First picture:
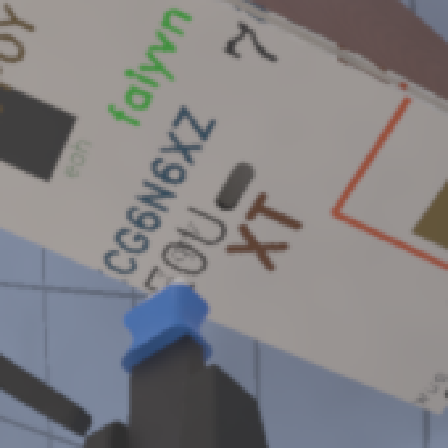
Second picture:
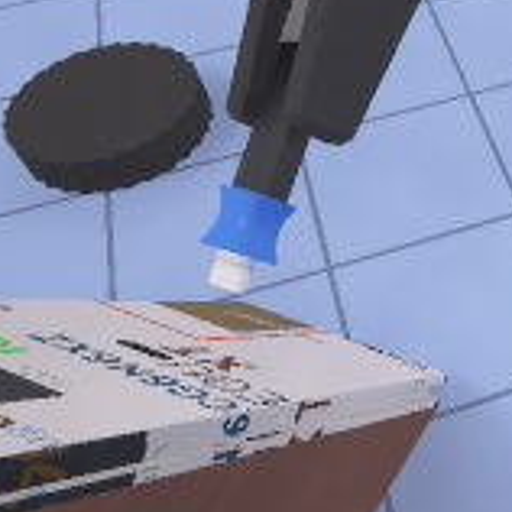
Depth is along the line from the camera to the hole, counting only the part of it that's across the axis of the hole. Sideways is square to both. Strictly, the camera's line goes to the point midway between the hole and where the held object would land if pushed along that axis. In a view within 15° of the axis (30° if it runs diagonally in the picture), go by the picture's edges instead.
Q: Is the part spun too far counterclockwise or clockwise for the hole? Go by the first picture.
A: Clockwise

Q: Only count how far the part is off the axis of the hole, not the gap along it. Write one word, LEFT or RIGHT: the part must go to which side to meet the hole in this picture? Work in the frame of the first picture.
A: RIGHT

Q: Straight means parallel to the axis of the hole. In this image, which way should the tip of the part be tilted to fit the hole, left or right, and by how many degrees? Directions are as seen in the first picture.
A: Right, 8 degrees

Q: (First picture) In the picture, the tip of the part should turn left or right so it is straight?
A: right

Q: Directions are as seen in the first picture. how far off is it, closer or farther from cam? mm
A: farther, 13.8 mm

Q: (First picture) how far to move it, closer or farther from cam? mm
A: closer, 13.8 mm
